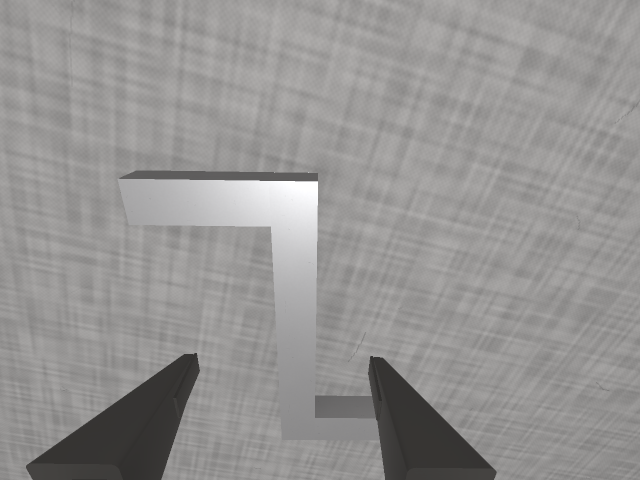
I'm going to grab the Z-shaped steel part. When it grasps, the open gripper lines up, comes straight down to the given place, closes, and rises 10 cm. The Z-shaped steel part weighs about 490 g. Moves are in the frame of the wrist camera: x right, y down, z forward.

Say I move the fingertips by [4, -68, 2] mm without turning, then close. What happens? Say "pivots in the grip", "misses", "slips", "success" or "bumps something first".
bumps something first

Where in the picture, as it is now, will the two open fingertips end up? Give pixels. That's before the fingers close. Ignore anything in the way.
[211, 176] and [378, 181]

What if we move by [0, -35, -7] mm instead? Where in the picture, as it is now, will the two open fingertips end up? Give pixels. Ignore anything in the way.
[190, 266] and [372, 270]

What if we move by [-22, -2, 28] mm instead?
[171, 334] and [310, 337]

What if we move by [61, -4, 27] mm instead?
[357, 329] and [494, 331]

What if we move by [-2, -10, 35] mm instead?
[221, 313] and [353, 316]

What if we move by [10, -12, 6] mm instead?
[231, 323] and [392, 326]

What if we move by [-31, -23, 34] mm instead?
[160, 285] and [292, 288]
